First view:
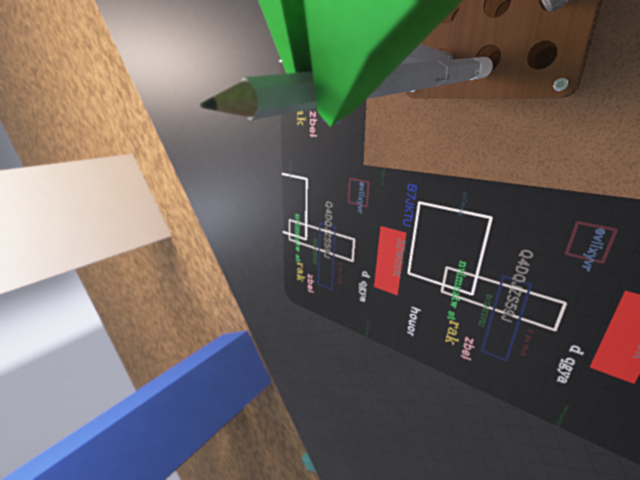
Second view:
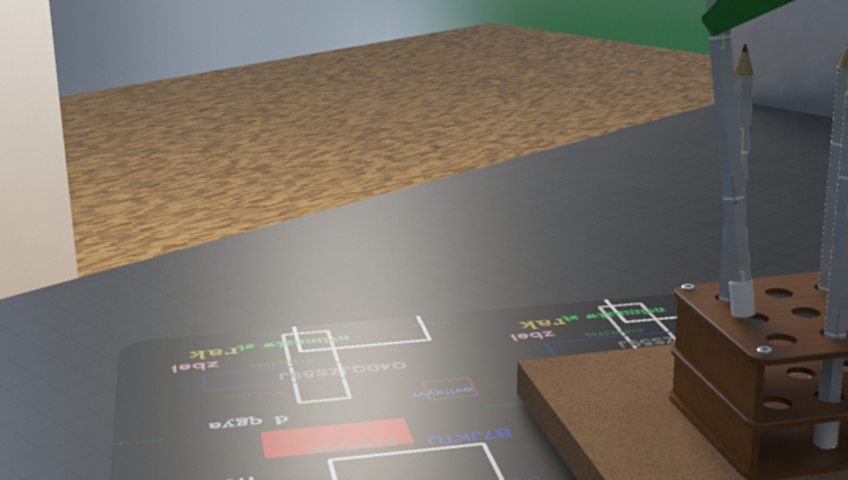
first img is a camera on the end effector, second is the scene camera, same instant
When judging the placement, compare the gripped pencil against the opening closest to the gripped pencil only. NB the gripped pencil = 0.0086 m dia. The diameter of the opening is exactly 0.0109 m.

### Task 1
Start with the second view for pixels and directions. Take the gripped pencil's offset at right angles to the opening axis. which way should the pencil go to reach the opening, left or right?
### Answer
right
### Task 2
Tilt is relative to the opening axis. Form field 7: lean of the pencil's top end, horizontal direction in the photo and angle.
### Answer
Left, 8°
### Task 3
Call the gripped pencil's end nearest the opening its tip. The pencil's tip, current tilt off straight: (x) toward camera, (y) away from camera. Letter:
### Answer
x
